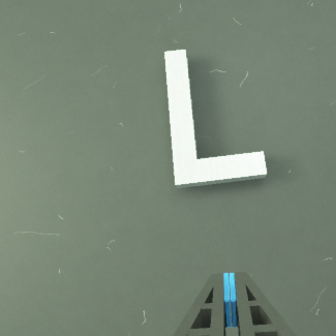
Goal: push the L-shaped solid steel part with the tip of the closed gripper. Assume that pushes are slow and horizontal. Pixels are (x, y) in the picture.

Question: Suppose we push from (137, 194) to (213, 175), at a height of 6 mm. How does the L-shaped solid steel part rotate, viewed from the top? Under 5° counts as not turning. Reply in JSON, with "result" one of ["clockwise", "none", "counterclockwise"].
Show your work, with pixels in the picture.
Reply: In the picture, it goes mostly right.
The center of mass is at (196, 132).
The push's line passes below the center of mass.
Pushing right, below the center of mass, turns it counterclockwise.
Answer: {"result": "counterclockwise"}
